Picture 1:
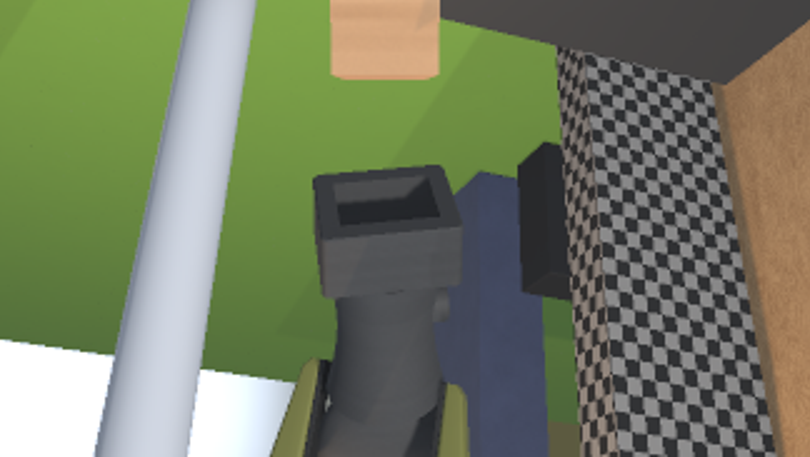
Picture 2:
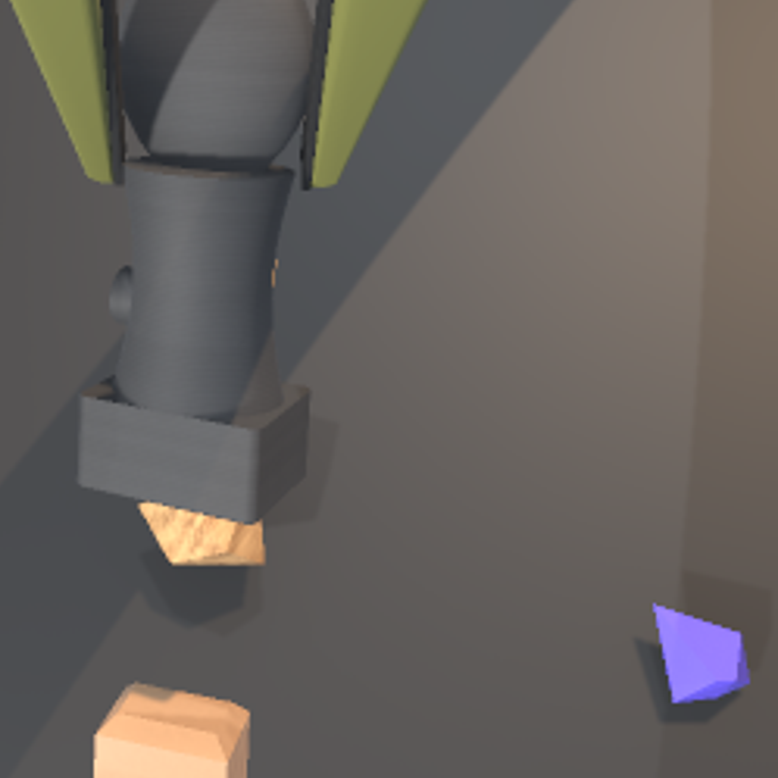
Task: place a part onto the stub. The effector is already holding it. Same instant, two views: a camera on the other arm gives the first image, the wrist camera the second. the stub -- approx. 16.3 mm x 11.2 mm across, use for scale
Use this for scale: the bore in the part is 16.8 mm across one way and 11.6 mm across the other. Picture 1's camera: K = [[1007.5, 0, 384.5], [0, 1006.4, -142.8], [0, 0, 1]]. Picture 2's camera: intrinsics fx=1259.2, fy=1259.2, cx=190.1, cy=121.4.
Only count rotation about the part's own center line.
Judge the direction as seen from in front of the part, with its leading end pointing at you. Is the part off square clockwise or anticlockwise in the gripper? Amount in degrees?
anticlockwise, 24°
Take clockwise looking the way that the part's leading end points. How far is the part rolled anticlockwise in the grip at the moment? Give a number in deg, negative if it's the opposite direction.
-24
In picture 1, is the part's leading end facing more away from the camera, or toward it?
toward
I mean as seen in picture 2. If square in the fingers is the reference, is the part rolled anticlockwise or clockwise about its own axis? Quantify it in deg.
clockwise, 24°
